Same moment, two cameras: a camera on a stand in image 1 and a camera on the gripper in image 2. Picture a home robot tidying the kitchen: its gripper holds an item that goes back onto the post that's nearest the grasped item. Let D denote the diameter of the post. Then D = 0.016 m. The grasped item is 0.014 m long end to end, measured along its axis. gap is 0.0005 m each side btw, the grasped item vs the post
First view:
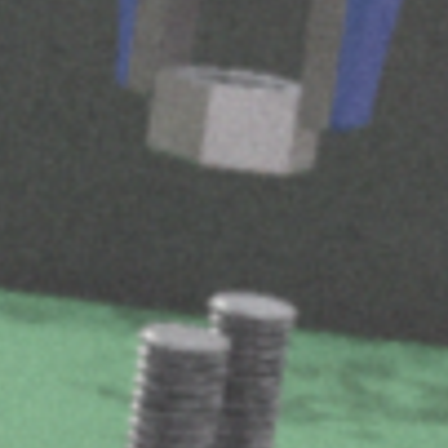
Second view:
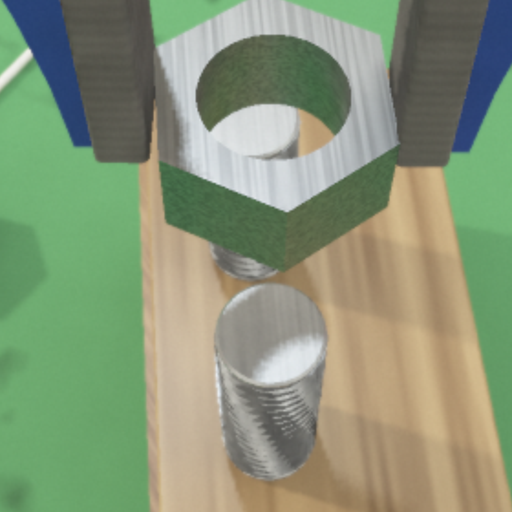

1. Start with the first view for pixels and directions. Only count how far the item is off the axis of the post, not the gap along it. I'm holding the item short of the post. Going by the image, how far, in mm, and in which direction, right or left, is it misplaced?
3 mm, right
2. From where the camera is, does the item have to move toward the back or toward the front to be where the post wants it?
front
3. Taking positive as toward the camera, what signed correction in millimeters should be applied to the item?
+7 mm
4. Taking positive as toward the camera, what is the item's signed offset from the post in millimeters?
-7 mm
